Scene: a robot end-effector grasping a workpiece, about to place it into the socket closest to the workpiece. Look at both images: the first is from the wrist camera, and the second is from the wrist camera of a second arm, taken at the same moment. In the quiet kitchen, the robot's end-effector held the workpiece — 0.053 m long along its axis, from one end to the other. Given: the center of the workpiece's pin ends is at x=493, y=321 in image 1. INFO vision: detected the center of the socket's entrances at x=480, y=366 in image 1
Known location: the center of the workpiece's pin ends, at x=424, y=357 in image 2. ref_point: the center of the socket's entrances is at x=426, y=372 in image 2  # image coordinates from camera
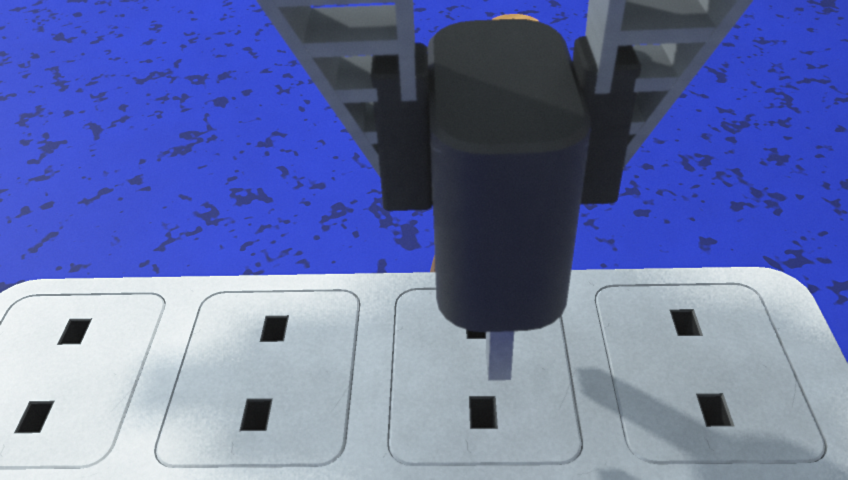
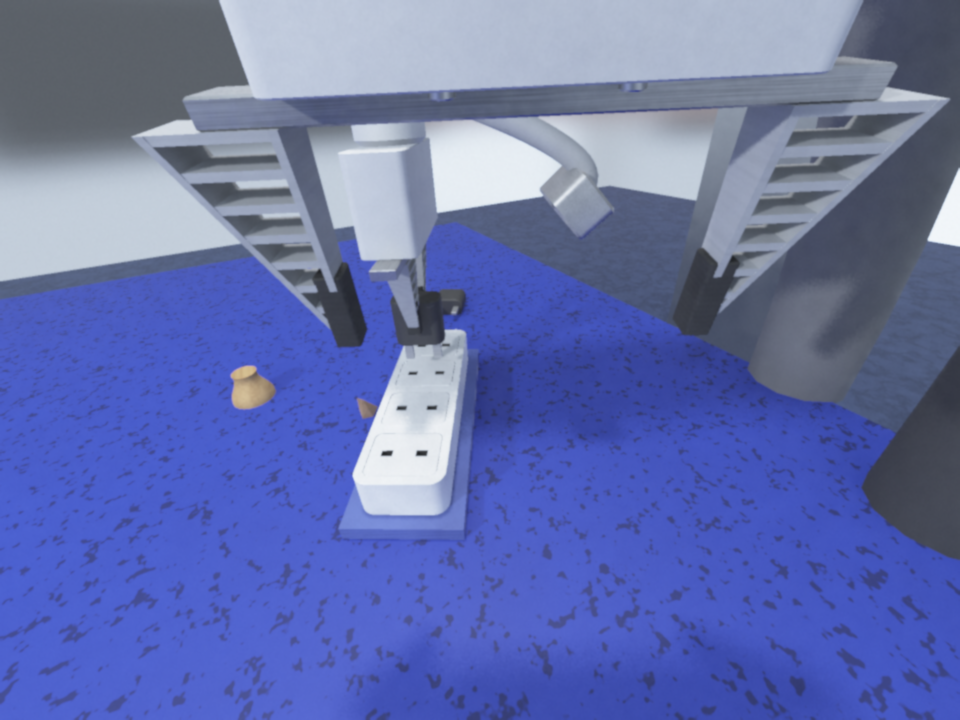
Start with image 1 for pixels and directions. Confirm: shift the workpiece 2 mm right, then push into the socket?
Not yet. That move goes the wrong way. Move the workpiece 2 mm left. Then slide it straight in.
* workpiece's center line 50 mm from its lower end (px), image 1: x=502, y=90
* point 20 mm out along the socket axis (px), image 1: x=482, y=297
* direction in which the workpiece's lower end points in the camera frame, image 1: [0.04, 0.74, 0.67]
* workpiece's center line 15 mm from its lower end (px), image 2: x=422, y=341
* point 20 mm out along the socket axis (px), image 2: x=423, y=352
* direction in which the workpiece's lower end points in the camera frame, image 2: [0.05, 0.84, 0.54]
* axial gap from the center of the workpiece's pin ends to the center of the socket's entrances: 13 mm
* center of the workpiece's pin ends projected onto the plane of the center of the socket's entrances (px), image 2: x=426, y=371
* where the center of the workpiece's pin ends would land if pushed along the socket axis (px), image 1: x=491, y=366
